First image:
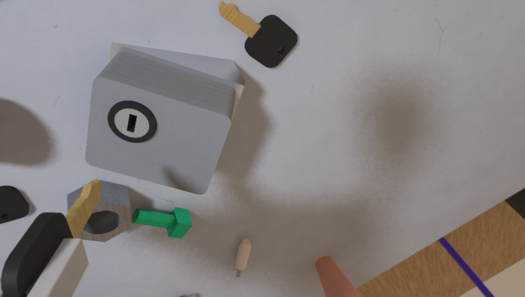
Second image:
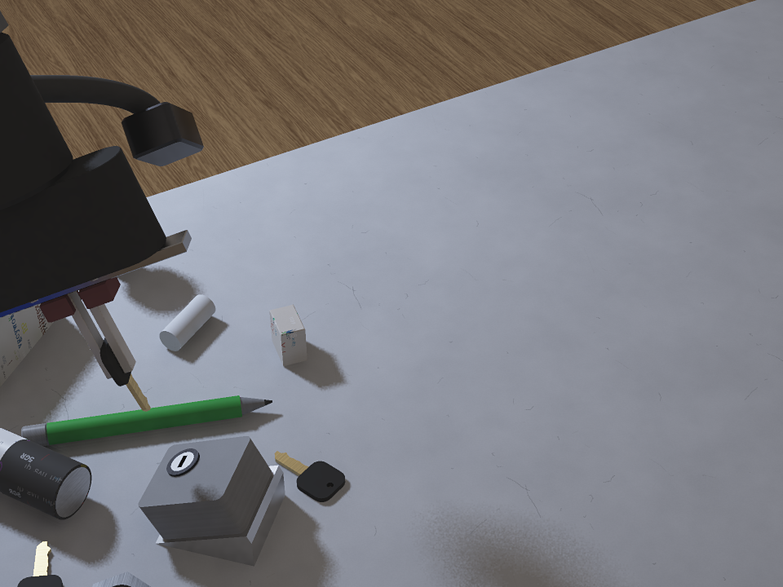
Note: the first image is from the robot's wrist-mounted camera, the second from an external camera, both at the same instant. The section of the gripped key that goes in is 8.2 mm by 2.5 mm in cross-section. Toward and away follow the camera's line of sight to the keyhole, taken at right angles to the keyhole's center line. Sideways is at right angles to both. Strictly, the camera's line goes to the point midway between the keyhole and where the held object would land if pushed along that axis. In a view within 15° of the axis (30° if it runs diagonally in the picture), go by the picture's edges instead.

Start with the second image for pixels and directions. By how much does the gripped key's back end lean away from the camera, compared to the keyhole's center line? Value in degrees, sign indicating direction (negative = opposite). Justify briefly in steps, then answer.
Tip at (148, 409)
30 mm back along its center line: (121, 367)
If it were straight, that would be at (120, 369)
The difference has a component of 0.9 px farther from the camera
At about 0.88 px/mm, that's 0.9 / 0.88 = 1.0 mm
Its back end leans asin(1.0 / 30) = 2° that way, so its tip points closer to the camera
Final answer: 2
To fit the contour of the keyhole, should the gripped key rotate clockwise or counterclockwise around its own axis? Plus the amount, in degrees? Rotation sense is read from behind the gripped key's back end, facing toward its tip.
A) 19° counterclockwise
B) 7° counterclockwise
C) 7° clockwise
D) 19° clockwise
D
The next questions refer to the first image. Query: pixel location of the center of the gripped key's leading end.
(96, 182)
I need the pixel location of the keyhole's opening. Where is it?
(131, 123)
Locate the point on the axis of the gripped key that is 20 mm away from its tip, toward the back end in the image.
(70, 226)
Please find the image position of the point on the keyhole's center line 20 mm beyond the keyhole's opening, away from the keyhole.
(115, 151)
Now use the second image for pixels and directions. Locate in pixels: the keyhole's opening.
(182, 461)
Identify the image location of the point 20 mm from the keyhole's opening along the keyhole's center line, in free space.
(164, 436)
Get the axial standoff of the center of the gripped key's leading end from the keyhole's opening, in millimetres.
39.2 mm
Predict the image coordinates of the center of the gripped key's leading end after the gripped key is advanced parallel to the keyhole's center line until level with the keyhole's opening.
(183, 459)
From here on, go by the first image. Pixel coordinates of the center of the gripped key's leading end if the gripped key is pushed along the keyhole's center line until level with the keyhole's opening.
(132, 120)
